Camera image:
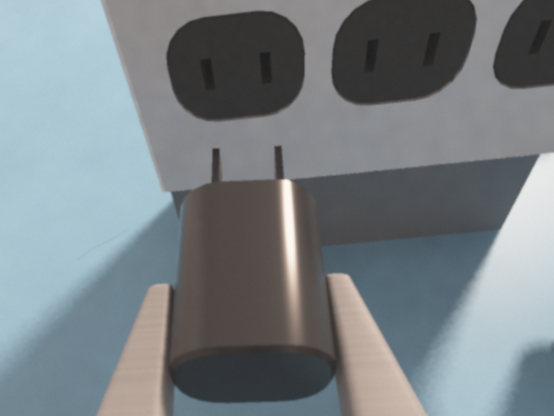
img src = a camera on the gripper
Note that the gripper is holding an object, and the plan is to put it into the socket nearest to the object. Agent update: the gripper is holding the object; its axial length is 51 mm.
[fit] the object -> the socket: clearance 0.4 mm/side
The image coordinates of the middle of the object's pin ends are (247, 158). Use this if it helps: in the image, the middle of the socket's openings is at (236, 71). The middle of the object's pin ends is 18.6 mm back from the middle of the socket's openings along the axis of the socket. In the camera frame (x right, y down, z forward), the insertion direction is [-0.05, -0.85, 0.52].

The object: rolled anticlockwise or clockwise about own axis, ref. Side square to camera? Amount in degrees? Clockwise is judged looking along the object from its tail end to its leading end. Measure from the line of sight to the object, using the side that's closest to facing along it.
anticlockwise, 1°

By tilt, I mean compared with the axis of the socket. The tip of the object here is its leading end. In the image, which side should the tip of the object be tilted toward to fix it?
Left

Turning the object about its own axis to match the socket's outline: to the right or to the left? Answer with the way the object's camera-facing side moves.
left

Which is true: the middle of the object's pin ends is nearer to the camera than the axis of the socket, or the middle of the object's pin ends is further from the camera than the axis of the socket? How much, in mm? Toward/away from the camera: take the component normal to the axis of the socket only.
further, 7.8 mm

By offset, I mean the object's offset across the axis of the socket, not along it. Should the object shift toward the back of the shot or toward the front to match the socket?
Toward the front

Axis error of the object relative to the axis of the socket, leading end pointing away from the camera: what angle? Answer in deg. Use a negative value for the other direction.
0

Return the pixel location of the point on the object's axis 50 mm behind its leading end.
(252, 373)

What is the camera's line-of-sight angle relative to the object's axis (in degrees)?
40°

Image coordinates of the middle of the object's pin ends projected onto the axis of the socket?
(240, 126)

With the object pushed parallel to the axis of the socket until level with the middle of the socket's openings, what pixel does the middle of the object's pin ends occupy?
(243, 103)
